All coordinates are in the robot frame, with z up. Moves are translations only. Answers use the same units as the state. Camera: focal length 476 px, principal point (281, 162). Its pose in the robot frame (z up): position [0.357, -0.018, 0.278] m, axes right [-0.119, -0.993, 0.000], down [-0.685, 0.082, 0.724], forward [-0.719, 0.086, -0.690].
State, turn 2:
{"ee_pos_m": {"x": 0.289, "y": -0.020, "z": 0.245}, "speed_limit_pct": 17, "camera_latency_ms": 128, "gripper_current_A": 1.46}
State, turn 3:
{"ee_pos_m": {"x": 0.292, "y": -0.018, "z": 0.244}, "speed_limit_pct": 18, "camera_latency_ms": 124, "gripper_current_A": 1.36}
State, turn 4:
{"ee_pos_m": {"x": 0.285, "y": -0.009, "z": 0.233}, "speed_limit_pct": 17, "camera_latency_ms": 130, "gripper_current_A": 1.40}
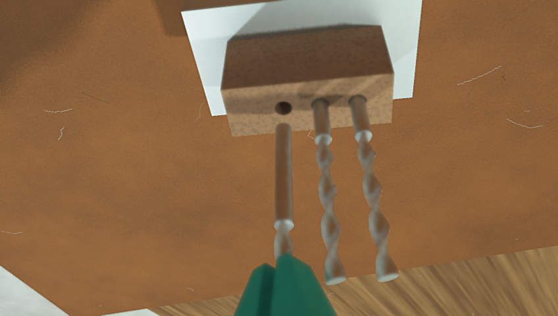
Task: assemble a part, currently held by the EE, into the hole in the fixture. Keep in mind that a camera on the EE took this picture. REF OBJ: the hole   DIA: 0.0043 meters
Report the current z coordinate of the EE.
0.233 m
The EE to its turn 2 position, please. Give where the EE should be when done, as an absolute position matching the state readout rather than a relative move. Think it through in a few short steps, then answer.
Now at {"x": 0.285, "y": -0.009, "z": 0.233}
Move by {"x": 0.004, "y": -0.011, "z": 0.012}
x: 0.285 + 0.004 = 0.289
y: -0.009 - 0.011 = -0.020
z: 0.233 + 0.012 = 0.245
=> {"x": 0.289, "y": -0.020, "z": 0.245}
